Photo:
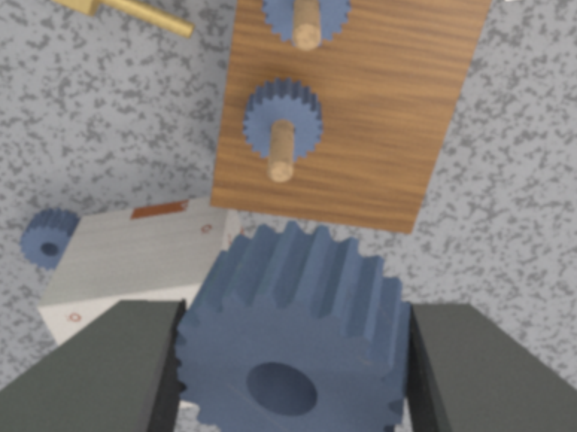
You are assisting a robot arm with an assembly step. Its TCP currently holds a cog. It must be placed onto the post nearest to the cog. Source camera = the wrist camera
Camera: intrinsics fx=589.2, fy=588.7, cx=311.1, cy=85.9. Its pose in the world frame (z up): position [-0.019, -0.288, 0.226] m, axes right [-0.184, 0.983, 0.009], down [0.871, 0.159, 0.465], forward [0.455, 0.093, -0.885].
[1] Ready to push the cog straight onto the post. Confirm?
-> No. Swing the cog's tail end 13 degrees right and 4 degrees to the far side, pivoting on its leading end. Then guide it straight on.
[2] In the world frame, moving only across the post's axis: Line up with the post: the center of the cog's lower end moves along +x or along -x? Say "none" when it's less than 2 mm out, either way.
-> none
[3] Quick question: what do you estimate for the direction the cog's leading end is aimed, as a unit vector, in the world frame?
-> [0.02, 0.24, -0.97]
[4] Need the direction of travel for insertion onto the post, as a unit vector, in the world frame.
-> [0.00, 0.00, -1.00]
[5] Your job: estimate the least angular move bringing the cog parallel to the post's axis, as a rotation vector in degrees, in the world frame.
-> [-14, 1, 0]
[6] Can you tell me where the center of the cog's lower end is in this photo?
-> (307, 306)
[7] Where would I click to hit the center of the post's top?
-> (306, 39)
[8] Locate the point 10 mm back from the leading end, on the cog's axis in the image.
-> (288, 366)
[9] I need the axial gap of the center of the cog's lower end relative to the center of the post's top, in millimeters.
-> 93.0 mm
